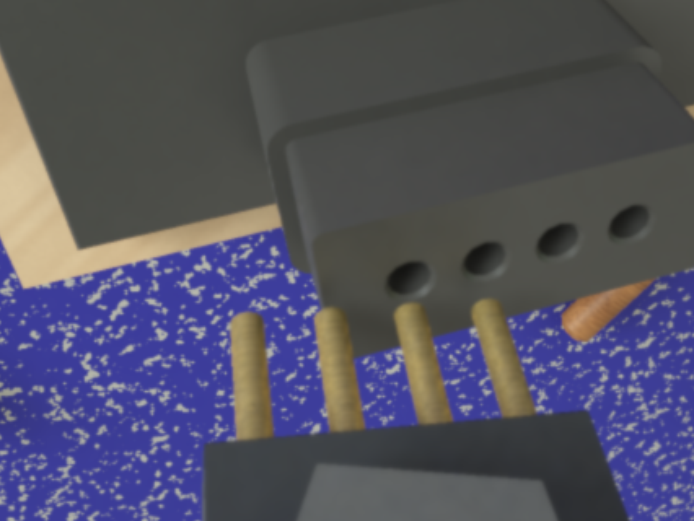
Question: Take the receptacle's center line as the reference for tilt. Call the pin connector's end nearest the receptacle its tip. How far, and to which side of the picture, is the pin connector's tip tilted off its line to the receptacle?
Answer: 6° to the right

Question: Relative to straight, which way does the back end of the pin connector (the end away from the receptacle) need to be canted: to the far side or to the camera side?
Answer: Camera side

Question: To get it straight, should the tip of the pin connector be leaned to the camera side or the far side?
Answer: Lean it 6° to the far side.

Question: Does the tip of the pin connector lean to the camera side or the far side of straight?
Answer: It leans to the camera side, by 6°.

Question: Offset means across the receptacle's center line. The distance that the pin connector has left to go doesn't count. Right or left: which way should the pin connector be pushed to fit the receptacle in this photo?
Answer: It should be pushed to the right.

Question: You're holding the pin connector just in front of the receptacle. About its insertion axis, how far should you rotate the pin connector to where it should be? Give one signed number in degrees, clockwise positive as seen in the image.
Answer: -12°
